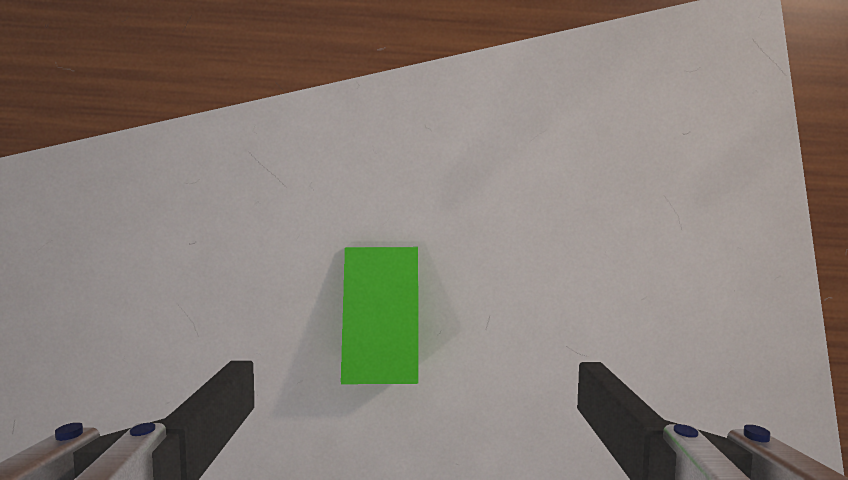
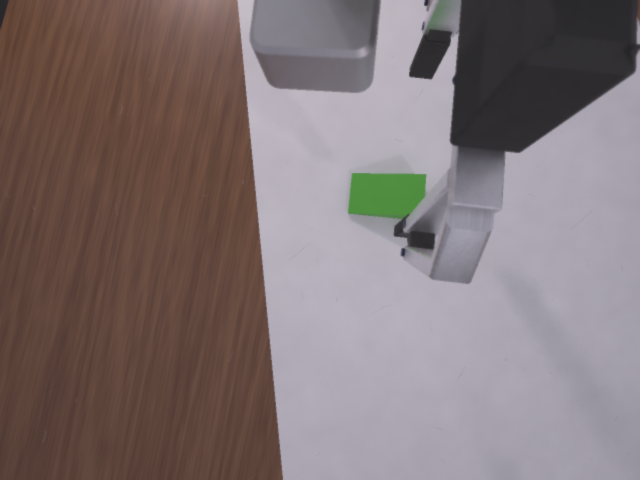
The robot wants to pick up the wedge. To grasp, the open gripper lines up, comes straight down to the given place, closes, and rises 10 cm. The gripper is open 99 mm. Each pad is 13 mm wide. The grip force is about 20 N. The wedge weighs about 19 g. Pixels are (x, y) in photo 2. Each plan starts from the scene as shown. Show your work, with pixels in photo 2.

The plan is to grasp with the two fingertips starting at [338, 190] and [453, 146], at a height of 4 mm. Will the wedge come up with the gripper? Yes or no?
Way in: clear.
The fingers overlap it by 10 mm from their tips.
They meet a corner or a slope.
That's too steep for friction to hold.
Answer: No

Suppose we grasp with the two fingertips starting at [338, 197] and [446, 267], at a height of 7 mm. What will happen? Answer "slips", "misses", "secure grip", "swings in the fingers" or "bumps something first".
Way in: clear.
The fingers overlap it by 3 mm from their tips.
They meet a corner or a slope.
That's too steep for friction to hold.
Answer: slips

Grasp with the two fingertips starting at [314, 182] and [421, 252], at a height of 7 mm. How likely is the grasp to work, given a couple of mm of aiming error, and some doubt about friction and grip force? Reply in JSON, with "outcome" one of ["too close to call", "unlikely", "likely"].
Way in: clear.
The fingers overlap it by 3 mm from their tips.
They meet a corner or a slope.
That's too steep for friction to hold.
Answer: {"outcome": "unlikely"}

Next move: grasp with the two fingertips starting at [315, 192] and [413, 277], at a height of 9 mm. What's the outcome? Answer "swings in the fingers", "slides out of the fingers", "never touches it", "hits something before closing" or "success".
Way in: clear.
Between the pads: nothing. They close 6 mm short of it.
Answer: never touches it

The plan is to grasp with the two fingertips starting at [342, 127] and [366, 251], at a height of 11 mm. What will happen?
Way in: clear.
Between the pads: nothing. They close 4 mm short of it.
Answer: The fingers miss it, and close on air.
